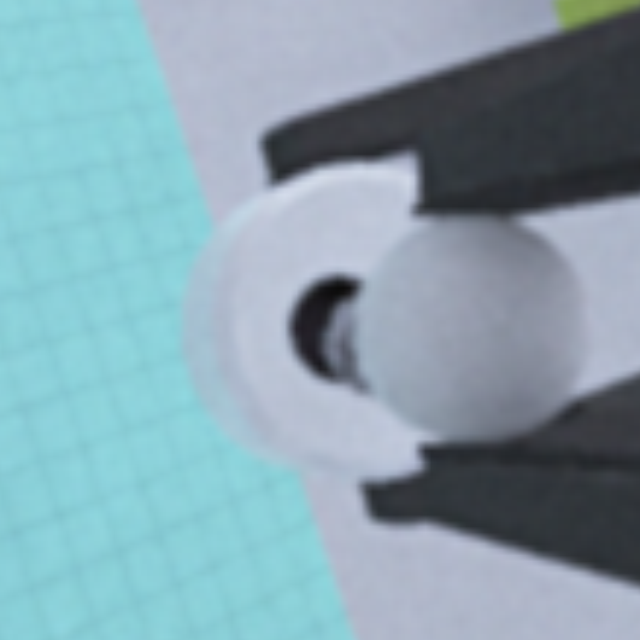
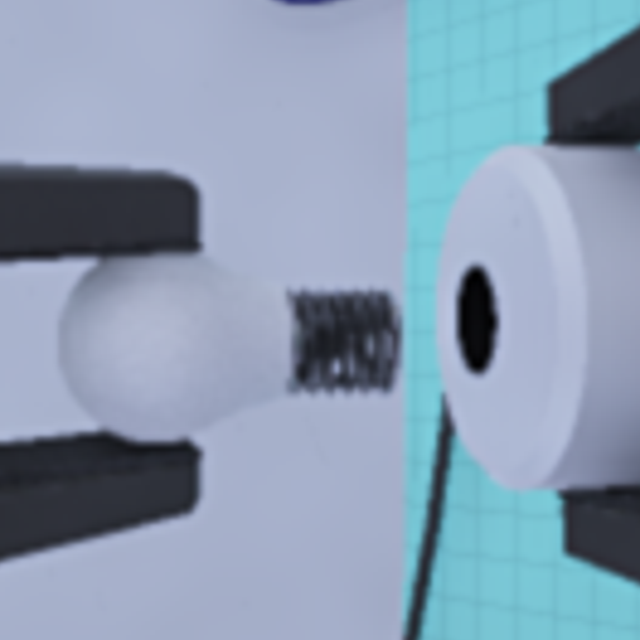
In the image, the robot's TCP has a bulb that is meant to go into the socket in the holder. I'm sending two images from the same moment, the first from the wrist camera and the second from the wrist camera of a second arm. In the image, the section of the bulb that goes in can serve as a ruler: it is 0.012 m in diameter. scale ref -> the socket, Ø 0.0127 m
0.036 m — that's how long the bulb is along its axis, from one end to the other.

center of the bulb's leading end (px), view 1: (376, 344)
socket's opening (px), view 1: (341, 329)
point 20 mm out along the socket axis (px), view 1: (412, 318)
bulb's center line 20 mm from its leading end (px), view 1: (448, 332)
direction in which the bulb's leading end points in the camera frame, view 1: [-0.18, 0.06, 0.98]
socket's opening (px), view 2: (475, 320)
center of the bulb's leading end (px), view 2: (389, 341)
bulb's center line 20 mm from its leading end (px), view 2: (207, 342)
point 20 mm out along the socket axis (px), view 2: (301, 324)
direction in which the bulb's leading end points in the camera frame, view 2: [0.98, 0.00, 0.20]
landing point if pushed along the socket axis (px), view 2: (475, 339)
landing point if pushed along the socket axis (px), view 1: (343, 347)
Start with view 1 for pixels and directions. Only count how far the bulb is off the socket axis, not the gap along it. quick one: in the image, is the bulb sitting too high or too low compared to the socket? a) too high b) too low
b
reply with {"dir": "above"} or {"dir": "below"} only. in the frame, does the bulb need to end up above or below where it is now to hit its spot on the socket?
{"dir": "above"}
